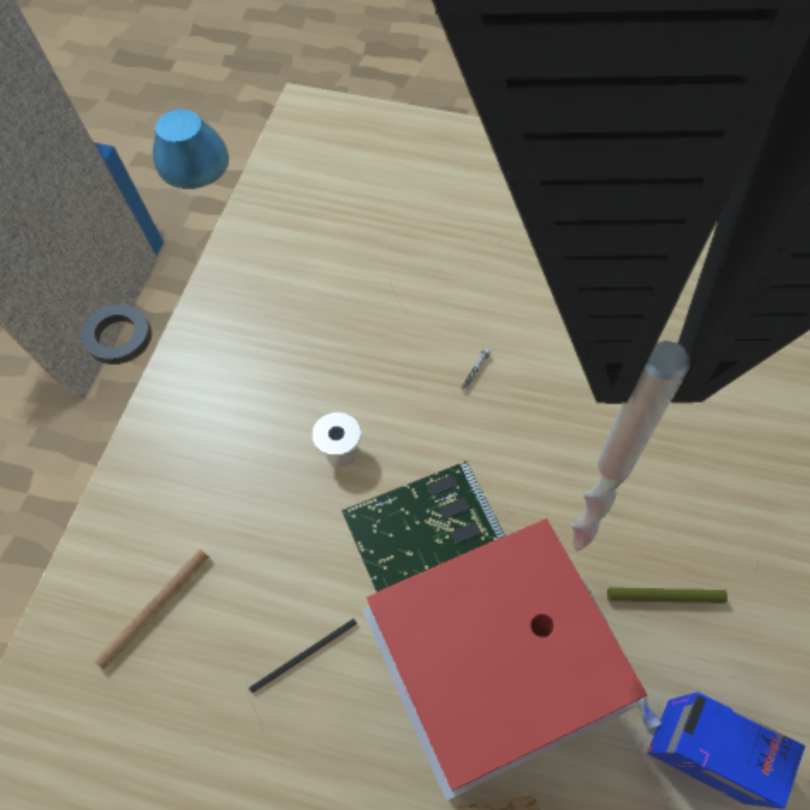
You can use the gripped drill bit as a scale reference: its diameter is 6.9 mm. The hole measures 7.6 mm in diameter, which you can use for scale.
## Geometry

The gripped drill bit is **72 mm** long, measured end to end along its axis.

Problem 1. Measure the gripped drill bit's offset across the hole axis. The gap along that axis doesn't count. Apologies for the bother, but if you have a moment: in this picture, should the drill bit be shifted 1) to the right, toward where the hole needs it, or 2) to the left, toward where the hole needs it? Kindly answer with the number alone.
2

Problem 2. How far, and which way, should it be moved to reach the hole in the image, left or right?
4 mm left

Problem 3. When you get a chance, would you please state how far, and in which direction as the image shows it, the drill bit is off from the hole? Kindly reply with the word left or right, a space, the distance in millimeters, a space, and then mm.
right 4 mm

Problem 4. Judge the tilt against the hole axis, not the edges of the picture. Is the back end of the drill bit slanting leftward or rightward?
It slants leftward.

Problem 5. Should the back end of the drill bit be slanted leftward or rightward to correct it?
It should be slanted rightward.

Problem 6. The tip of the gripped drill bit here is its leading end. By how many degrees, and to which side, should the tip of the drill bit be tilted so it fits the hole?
3.6° to the left

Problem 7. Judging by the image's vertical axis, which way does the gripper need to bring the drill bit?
Down

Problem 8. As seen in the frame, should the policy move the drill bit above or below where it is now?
Below

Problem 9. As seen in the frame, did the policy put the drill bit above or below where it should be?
Above
